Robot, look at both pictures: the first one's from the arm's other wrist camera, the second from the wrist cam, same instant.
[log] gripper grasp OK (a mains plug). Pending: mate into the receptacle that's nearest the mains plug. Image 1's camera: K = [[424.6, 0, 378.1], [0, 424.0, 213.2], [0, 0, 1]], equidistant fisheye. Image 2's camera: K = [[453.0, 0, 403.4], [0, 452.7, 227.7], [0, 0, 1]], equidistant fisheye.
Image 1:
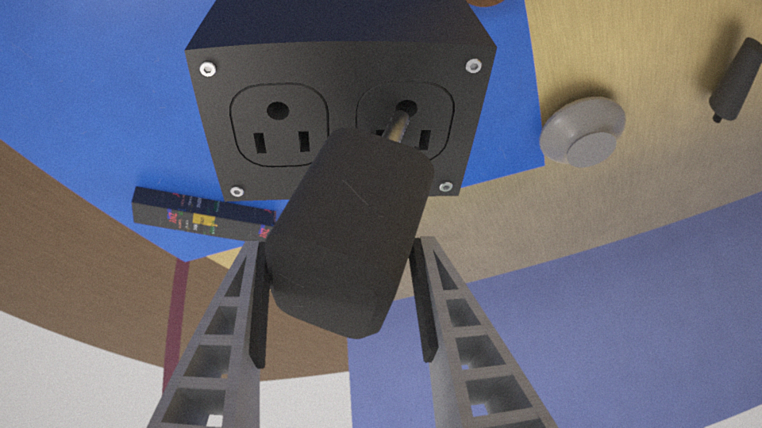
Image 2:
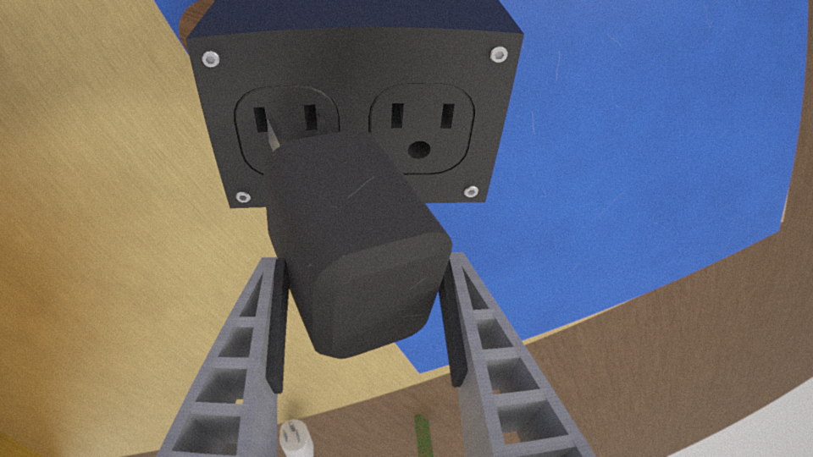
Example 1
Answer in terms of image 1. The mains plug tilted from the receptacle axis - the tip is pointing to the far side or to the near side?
far side

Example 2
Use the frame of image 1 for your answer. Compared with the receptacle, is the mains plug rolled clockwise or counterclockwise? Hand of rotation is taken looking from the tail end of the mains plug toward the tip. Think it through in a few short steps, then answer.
Across its tip, its midline runs from (372, 125) to (422, 141)
Matched to the receptacle, that would run from (372, 127) to (422, 139)
So it's rolled about 7° clockwise
Answer: clockwise

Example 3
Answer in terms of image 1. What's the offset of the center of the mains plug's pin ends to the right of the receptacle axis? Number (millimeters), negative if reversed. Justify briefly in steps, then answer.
Tip at (397, 133), receptacle at (404, 126)
Gap along the axis ≈ 3.1 mm
Pushed straight in, it lands at (396, 126)
Its miss has a component of 8.3 px left
Scale that way ≈ 3.61 px/mm
Offset = 8.3 / 3.61 = 2.3 mm
Answer: -2.3
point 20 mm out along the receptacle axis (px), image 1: (414, 176)
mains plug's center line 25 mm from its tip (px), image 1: (368, 197)
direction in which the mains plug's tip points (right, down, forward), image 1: [0.30, -0.72, 0.62]
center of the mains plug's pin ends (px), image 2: (295, 141)
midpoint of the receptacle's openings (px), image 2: (287, 135)
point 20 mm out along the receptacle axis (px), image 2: (278, 188)
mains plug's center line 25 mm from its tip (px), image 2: (328, 205)
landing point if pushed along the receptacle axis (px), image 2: (296, 134)
